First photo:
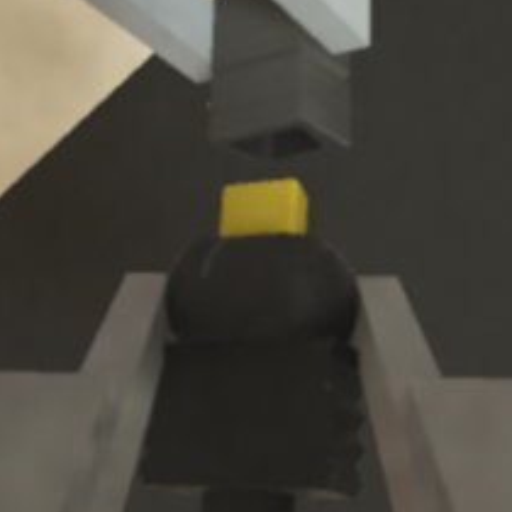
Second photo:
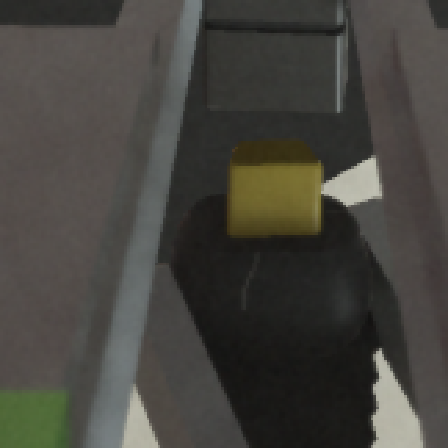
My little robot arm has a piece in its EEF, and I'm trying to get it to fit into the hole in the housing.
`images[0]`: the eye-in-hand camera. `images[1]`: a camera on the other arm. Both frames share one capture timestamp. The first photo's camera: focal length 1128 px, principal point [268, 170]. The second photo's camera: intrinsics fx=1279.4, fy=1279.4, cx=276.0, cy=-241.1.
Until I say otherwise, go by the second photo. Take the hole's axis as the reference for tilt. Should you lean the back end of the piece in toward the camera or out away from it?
away
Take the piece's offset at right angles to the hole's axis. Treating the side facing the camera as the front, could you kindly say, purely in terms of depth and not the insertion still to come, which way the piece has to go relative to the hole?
Toward the back
